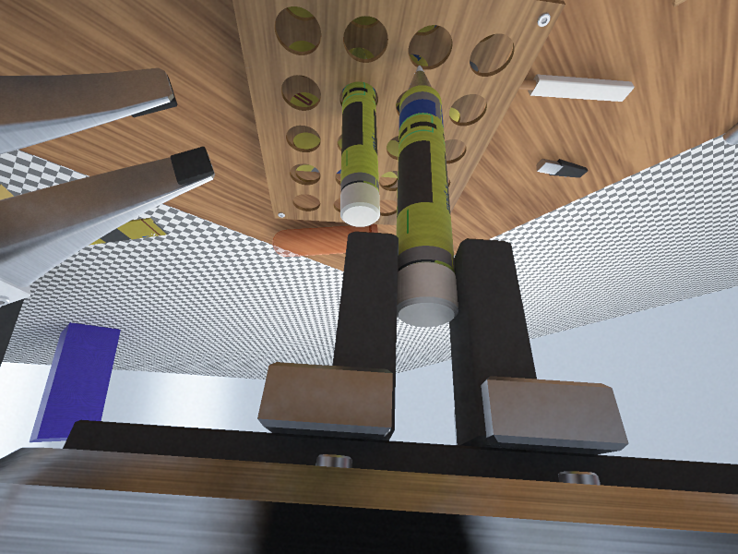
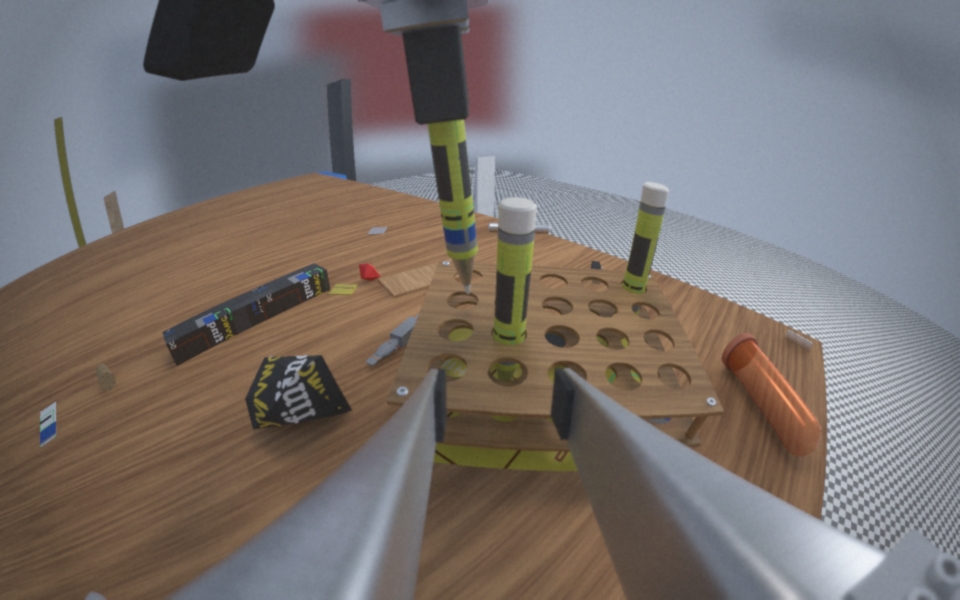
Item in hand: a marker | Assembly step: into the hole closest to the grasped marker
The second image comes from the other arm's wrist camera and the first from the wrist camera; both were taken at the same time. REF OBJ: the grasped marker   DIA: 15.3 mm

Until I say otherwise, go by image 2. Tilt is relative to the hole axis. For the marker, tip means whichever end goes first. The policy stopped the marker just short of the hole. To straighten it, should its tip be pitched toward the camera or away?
Its tip should be pitched toward the camera.
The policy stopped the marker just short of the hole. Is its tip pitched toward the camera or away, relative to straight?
Its tip is pitched away from the camera.
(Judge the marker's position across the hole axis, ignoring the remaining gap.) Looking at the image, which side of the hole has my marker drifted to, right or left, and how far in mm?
Right, 3.0 mm
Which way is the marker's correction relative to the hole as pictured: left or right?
Left
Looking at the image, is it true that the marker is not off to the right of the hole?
No
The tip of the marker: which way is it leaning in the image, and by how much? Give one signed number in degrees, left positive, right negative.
-6°
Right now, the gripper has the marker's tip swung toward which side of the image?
Right
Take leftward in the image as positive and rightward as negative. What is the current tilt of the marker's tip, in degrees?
-6°
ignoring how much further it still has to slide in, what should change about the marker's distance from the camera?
make it farther
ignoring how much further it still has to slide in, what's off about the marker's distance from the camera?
it's too close
